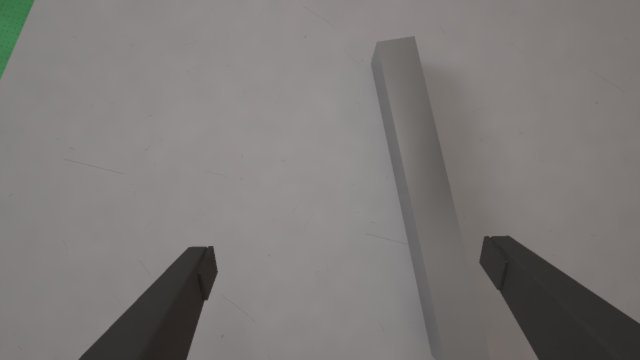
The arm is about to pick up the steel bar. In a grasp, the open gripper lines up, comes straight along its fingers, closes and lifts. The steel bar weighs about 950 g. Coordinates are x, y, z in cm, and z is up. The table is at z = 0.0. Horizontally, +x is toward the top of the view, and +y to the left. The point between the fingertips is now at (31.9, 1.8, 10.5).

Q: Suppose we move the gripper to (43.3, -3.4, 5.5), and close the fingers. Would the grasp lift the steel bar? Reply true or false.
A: false

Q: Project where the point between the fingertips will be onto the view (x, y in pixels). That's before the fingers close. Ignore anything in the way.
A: (436, 33)

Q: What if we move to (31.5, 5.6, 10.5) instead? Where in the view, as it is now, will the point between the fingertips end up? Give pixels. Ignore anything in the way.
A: (237, 263)

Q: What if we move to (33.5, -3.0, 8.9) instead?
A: (468, 210)
